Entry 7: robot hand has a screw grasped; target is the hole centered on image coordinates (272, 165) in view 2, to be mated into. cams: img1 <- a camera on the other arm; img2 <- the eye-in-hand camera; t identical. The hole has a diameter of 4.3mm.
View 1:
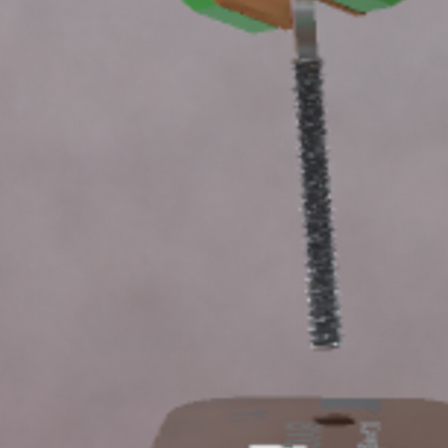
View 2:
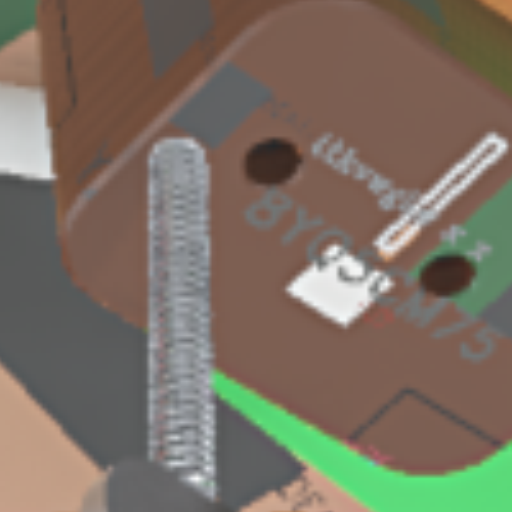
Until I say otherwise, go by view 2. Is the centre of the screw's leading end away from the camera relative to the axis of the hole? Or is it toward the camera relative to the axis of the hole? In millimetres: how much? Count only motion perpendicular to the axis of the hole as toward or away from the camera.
toward, 6.7 mm
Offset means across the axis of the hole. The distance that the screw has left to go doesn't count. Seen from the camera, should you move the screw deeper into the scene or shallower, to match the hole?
Deeper
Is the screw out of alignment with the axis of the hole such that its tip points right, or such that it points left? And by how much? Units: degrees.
right, 6 deg
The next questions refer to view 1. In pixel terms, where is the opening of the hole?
(335, 419)
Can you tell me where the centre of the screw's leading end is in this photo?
(326, 347)
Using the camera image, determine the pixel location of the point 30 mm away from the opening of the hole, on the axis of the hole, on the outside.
(336, 126)
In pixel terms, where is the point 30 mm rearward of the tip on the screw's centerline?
(307, 72)
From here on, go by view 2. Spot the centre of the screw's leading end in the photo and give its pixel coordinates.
(178, 158)
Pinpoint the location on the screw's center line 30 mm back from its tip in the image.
(182, 479)
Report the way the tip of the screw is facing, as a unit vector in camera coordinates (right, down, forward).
[0.02, -0.52, 0.85]
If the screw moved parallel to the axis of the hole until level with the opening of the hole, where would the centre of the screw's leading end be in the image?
(169, 111)
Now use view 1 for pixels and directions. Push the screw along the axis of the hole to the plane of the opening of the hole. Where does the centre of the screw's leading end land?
(326, 396)
